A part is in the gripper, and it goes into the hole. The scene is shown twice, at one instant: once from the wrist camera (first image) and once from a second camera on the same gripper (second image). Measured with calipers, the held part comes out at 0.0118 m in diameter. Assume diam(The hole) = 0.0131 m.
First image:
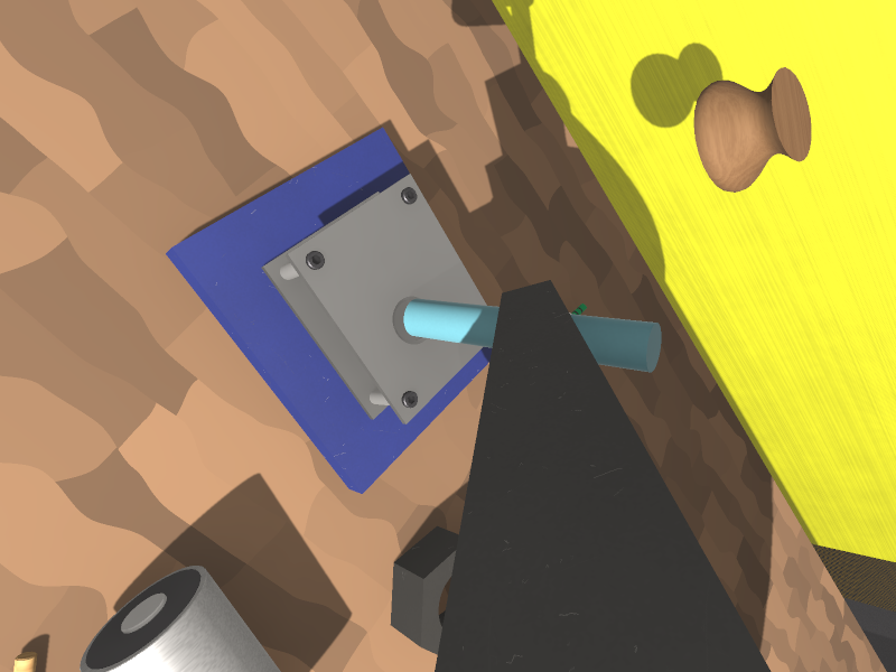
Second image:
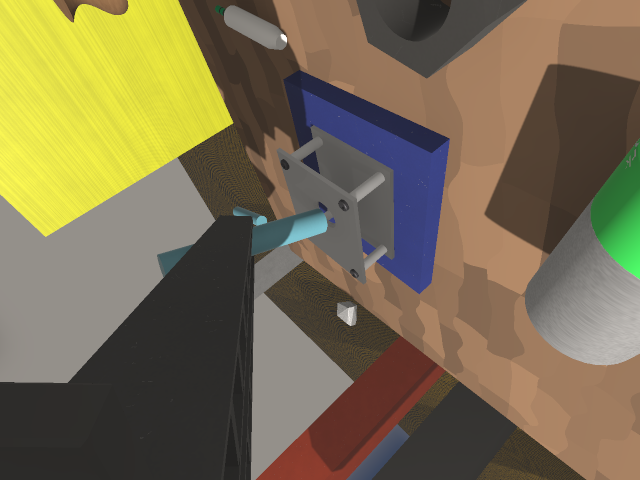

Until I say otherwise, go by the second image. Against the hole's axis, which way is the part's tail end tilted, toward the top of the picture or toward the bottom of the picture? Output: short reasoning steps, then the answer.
Tip at (320, 220)
50 mm back along its center line: (218, 251)
If it were straight, that would be at (234, 287)
The difference has a component of 36.8 px toward the top of the picture
At about 2.38 px/mm, that's 36.8 / 2.38 = 15.5 mm
Its tail end leans asin(15.5 / 50) = 18° that way, so its tip points toward the bottom of the picture
Final answer: up
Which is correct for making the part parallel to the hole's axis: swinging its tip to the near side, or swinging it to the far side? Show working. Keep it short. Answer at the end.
If it were straight, the part would be seen about 70° from end-on
It's seen about 61° from end-on
Its tail end leans 70 - 61 = 9° to the near side, so its tip points to the far side
Final answer: near side
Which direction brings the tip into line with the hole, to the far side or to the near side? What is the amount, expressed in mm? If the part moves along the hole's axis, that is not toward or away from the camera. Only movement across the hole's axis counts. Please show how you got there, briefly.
The second image: tip at (320, 220), hole at (324, 214)
The first image: tip at (416, 317), hole at (413, 320)
Let g be the gap along the axis, d the offset away from the second image's camera, and s the offset downward in the second image
s ≈ 1.1 mm
In the second image it looks 3.2 mm out along the axis: 0.93 g + 0.37 d = 3.2
In the first image it looks -0.8 mm across the axis (down is positive): -0.99 d - 0.17 s = -0.8
Solving: g = 3.2 mm, d = 0.6 mm
Final answer: near side, 0.6 mm
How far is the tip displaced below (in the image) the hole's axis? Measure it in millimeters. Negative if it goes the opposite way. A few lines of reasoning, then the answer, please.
Tip at (320, 220), hole at (324, 214)
Gap along the axis ≈ 3.2 mm
Pushed straight in, it lands at (325, 216)
Its miss has a component of 2.3 px toward the bottom of the picture
Scale that way ≈ 2.11 px/mm
Offset = 2.3 / 2.11 = 1.1 mm
Final answer: 1.1
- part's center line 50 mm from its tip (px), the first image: (564, 336)
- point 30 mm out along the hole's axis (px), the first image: (472, 311)
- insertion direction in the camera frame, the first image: [-0.59, 0.06, 0.80]
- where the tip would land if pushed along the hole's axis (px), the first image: (410, 318)
